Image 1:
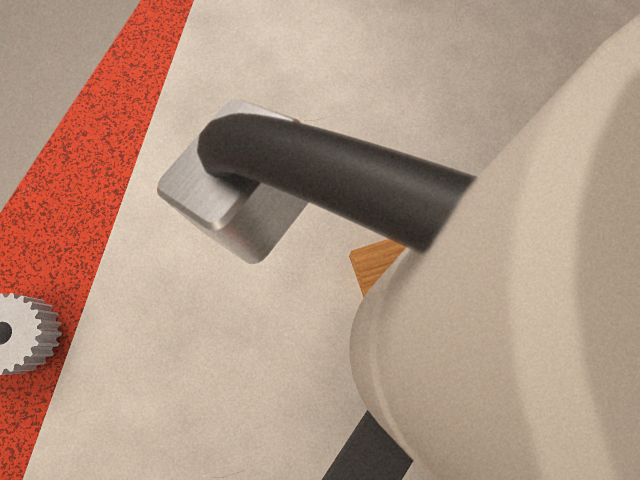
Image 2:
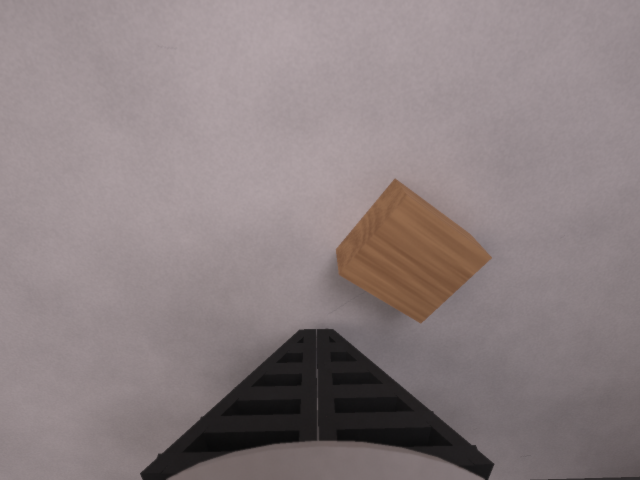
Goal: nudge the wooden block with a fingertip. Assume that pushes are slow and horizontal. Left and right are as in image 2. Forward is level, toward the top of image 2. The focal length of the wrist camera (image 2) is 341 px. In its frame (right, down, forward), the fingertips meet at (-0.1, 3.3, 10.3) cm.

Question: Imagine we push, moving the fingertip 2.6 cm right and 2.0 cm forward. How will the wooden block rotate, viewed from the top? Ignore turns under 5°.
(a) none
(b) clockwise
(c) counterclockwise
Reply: c

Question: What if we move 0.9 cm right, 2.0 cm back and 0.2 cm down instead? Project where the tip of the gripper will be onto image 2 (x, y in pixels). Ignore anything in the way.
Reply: (345, 387)
